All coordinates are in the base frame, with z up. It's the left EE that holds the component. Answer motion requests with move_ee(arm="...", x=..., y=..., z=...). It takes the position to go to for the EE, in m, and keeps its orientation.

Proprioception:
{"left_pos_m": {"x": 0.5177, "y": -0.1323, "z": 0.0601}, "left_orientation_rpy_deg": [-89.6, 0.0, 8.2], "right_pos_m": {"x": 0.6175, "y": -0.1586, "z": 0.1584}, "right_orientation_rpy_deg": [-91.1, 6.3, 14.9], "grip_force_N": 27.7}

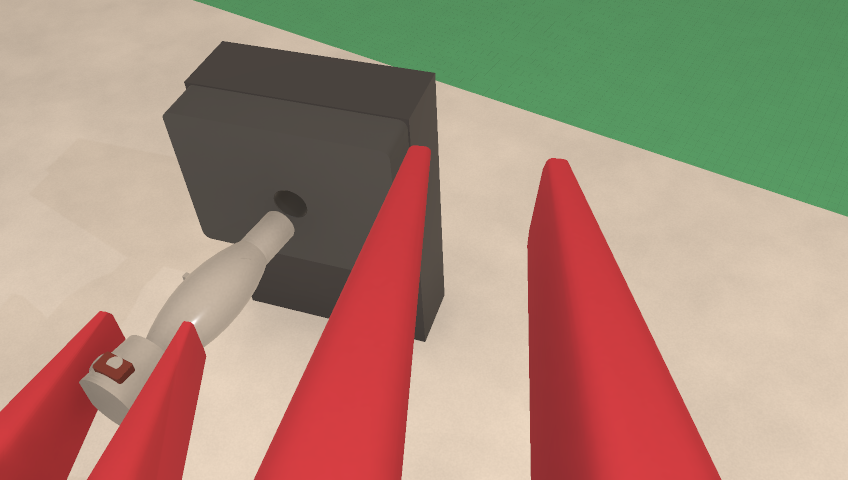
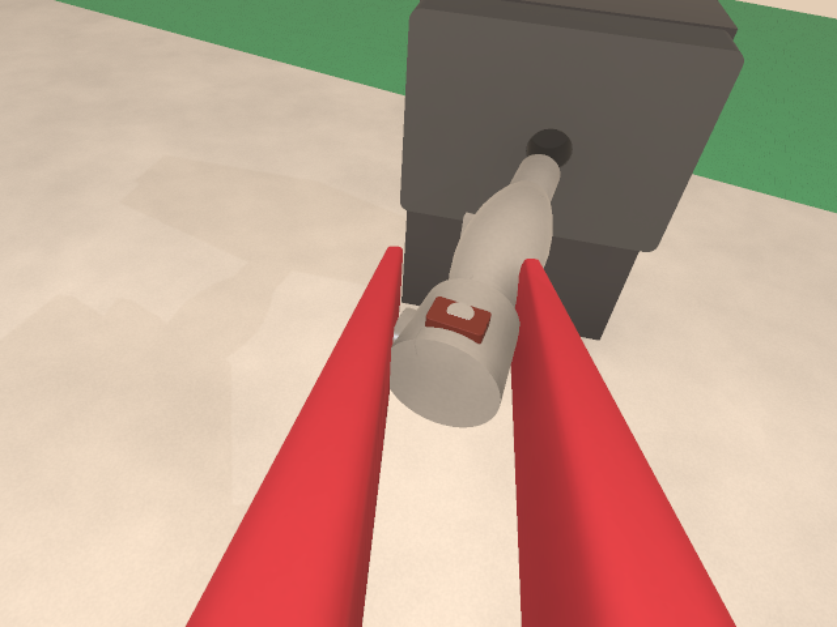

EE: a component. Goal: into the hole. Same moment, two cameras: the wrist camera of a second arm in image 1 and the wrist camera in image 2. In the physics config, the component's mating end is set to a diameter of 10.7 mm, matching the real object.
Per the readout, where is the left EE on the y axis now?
-0.1323 m
